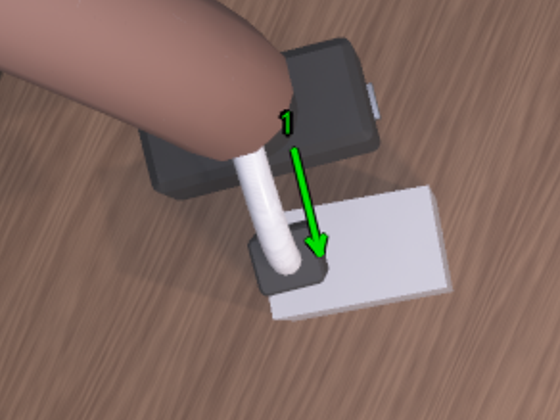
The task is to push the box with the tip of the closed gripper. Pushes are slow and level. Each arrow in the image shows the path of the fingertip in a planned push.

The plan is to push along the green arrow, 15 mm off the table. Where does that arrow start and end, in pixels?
From (294, 150) to (319, 253)

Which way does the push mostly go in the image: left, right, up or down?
down

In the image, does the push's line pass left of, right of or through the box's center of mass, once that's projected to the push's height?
Left of it

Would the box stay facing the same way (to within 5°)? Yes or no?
No
